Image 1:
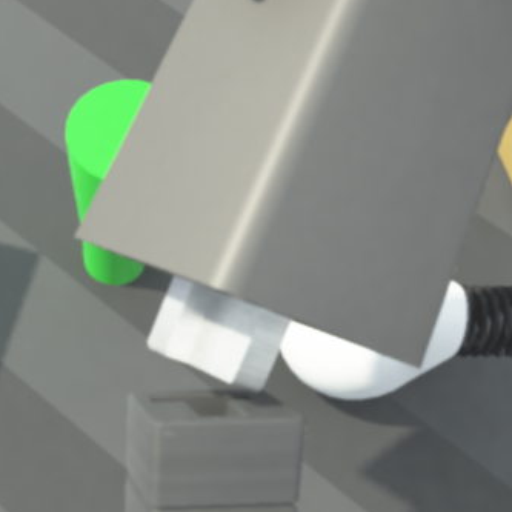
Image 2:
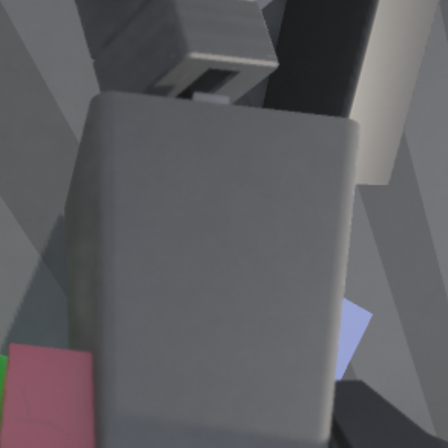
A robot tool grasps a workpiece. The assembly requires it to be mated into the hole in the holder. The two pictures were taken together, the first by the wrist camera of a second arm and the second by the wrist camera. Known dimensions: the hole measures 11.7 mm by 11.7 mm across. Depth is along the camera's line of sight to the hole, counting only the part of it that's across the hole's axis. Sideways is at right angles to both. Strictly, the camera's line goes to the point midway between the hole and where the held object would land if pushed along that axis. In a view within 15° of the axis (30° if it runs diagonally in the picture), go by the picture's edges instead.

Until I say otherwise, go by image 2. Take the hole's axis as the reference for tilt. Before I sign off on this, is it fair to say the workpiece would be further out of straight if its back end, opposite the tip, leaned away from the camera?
No
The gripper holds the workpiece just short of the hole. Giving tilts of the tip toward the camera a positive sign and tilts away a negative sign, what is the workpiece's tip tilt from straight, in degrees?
-15.7°
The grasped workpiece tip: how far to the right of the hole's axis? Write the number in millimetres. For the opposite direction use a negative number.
0.0
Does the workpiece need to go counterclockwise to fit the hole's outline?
No
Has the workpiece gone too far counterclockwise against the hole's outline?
Yes
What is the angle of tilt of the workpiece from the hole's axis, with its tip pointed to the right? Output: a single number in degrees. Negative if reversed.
+14.5
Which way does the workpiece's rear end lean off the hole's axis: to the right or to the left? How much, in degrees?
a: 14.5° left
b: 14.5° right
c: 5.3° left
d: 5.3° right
a
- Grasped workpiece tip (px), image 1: (212, 372)
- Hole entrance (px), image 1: (211, 403)
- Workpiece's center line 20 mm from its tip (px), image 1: (289, 194)
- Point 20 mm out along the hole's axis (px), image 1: (221, 217)
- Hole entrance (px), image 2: (192, 96)
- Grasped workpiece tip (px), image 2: (200, 120)
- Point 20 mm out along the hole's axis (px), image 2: (235, 236)
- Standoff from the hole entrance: 3.5 mm
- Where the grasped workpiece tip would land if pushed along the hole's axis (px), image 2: (192, 96)
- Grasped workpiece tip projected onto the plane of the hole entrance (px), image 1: (211, 403)
